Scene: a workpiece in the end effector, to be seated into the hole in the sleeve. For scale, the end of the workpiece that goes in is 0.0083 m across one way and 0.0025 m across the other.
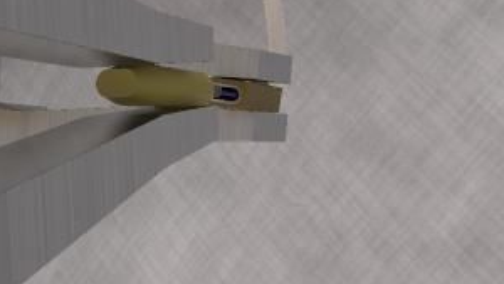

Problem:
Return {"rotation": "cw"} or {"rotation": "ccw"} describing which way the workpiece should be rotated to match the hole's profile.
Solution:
{"rotation": "cw"}
